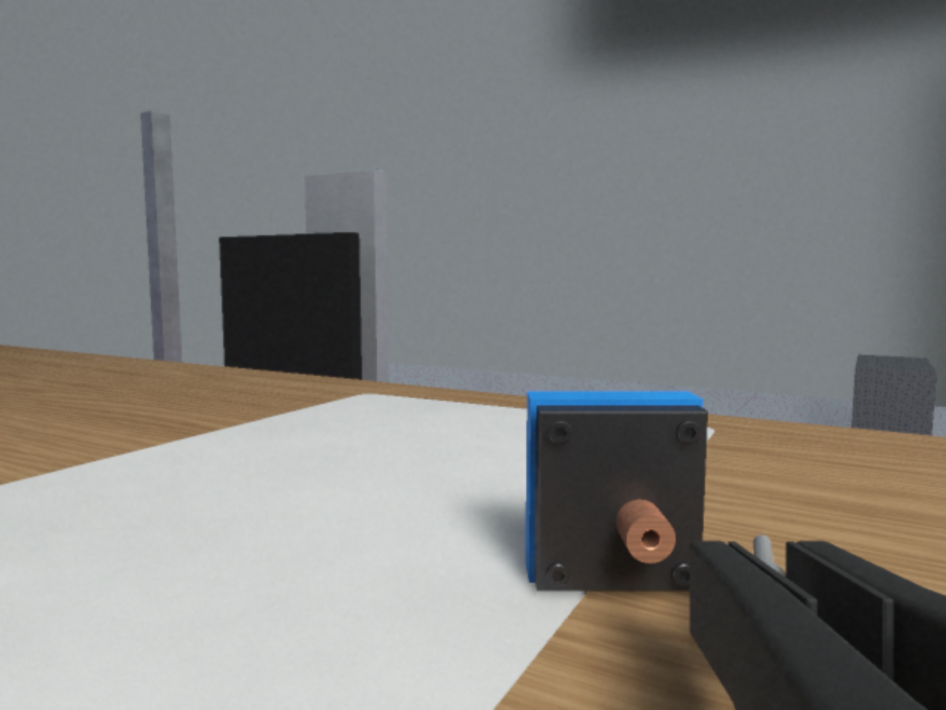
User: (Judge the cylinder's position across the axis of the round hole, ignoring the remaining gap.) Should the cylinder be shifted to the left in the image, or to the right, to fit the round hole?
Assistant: It should be shifted to the left.

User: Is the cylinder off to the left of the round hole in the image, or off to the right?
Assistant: It's off to the right.

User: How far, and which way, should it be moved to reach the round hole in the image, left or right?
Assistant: 24.9 mm left

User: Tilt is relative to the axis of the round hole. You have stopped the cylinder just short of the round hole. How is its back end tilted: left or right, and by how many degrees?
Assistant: Left, 20°

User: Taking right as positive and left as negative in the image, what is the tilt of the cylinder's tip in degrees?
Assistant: 20°

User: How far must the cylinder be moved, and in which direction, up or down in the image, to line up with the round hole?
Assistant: 2.4 mm down

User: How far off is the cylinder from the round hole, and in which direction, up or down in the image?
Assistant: 2.4 mm up

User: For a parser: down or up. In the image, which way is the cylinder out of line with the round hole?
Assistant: up
